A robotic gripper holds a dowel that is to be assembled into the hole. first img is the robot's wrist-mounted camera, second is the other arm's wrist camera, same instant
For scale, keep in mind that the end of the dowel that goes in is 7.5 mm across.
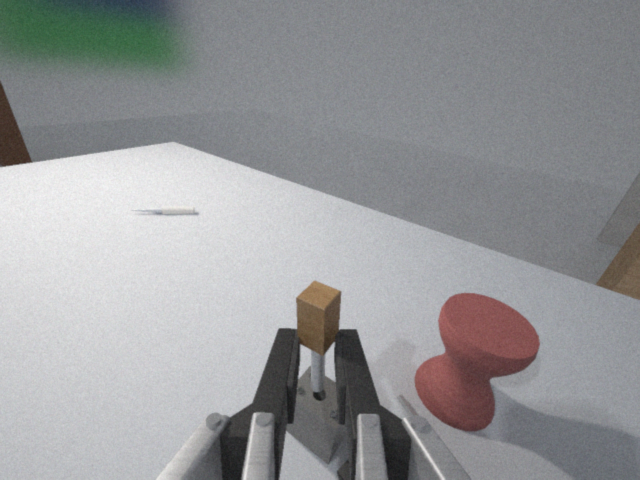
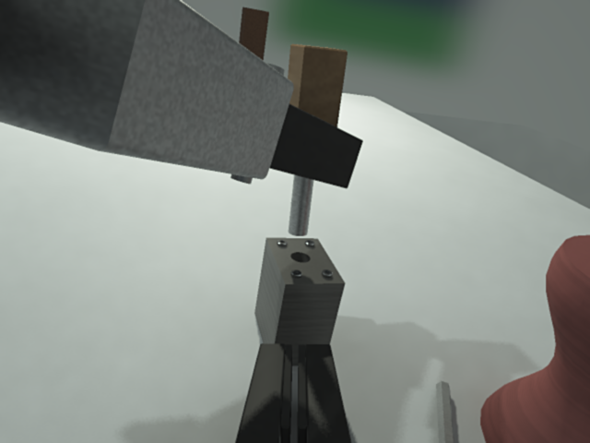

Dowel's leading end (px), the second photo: (297, 232)
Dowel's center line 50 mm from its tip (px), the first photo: (318, 320)

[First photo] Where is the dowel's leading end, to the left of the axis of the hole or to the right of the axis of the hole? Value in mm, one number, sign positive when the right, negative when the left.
-1.7

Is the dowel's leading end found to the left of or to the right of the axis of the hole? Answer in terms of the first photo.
Left

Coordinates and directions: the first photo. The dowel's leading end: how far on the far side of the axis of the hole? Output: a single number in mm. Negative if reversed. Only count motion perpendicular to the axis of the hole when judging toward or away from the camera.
-2.3

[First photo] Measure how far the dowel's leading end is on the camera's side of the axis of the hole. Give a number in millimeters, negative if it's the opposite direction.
2.3
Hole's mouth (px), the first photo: (319, 394)

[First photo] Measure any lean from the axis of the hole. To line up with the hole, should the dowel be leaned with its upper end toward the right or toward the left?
Its upper end should be leaned toward the right.

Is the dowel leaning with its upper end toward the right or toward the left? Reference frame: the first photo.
Its upper end is leaning toward the left.
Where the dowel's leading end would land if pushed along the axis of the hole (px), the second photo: (293, 256)
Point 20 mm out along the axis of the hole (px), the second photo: (309, 211)
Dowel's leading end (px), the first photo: (317, 385)
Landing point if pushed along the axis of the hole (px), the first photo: (316, 397)
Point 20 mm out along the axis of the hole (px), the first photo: (323, 372)
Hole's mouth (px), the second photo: (300, 257)

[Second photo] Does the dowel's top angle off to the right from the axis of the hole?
No

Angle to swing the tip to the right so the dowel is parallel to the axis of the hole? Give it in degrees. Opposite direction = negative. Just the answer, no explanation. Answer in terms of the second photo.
-4
